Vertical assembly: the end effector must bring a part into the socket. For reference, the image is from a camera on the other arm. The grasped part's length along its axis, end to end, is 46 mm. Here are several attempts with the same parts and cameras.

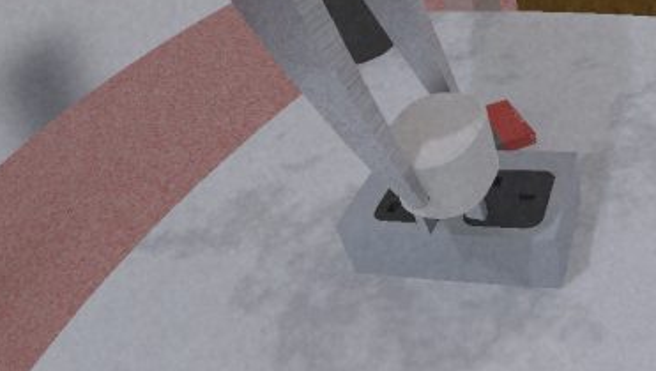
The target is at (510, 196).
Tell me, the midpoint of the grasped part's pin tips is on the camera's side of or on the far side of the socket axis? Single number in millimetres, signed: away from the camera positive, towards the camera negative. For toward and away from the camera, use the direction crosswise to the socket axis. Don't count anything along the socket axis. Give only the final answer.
-20.5

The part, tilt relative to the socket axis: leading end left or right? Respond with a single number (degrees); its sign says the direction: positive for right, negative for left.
3

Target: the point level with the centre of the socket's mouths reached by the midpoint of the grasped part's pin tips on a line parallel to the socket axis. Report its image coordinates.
(467, 236)

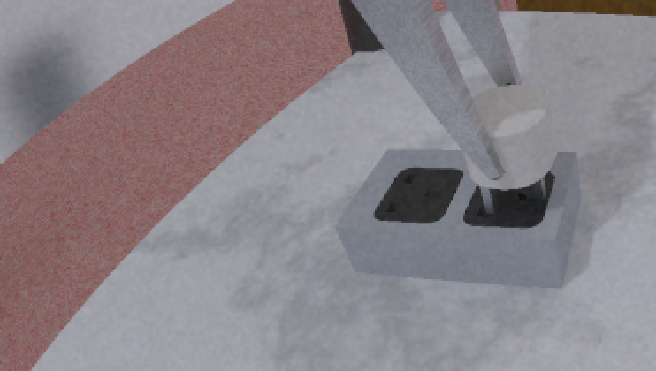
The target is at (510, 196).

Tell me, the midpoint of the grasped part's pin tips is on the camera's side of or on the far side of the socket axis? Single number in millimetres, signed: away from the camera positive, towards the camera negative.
-1.6

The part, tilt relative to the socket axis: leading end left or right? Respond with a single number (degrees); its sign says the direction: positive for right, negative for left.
2

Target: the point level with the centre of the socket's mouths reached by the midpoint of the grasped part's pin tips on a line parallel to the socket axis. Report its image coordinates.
(521, 196)

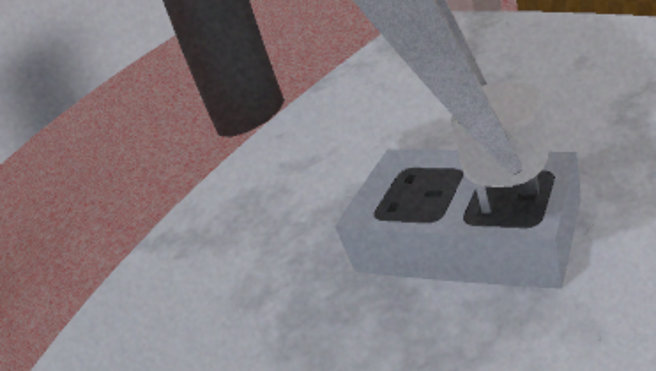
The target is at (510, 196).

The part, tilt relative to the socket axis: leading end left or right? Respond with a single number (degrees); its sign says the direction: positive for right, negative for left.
1

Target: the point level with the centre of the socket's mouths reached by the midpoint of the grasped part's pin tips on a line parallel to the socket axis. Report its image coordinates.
(514, 196)

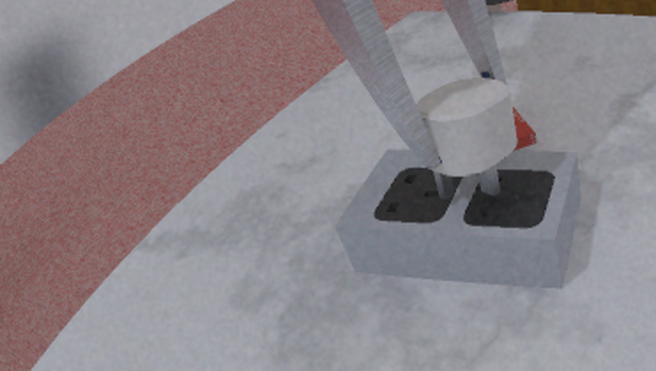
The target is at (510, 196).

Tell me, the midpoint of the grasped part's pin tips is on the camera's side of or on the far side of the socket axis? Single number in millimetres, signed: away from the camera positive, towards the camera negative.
4.9

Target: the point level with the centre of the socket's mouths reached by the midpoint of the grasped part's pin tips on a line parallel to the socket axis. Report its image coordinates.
(480, 196)

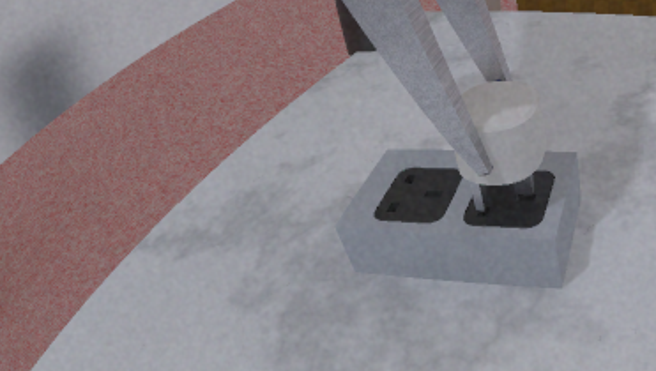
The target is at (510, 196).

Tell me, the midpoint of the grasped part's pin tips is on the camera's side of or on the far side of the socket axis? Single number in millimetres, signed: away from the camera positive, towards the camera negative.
0.0

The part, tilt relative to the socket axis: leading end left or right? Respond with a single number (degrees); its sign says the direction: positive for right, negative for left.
0

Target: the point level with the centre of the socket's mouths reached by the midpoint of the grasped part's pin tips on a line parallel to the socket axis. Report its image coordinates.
(510, 196)

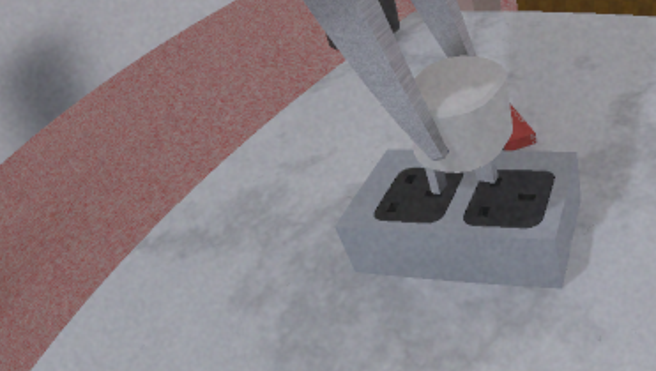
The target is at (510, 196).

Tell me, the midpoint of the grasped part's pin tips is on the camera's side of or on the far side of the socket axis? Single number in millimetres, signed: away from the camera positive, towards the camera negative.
-8.5

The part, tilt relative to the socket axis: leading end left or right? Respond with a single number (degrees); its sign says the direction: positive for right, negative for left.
-1

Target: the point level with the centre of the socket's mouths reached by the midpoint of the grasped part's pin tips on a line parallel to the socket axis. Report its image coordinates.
(480, 214)

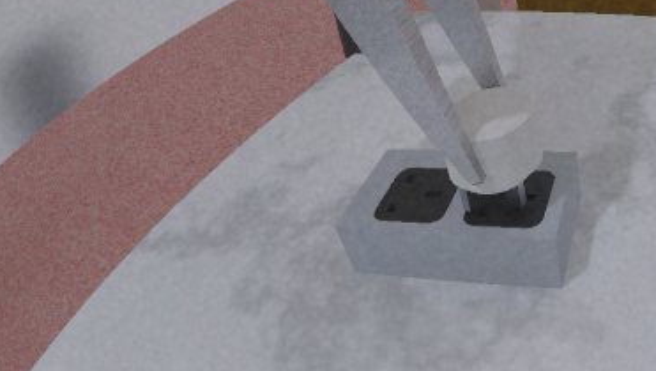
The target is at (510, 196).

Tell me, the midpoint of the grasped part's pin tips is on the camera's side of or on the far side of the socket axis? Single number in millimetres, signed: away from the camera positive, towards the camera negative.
-2.7

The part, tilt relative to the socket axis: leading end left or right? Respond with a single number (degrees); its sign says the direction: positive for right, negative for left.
0

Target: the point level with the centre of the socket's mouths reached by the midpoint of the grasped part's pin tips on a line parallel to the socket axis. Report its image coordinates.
(503, 201)

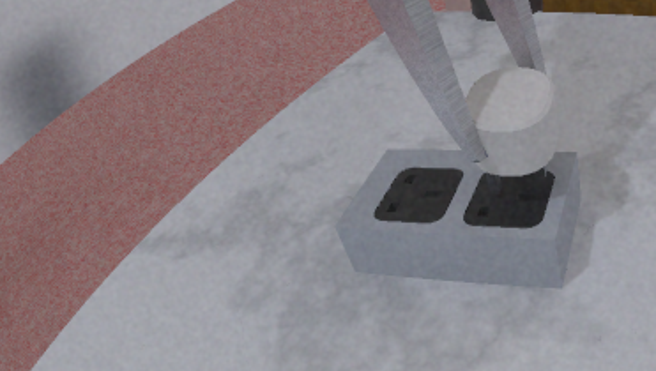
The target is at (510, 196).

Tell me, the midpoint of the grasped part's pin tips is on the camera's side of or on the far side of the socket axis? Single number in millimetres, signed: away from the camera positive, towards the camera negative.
9.7

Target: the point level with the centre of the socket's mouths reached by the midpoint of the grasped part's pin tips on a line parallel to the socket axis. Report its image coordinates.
(522, 181)
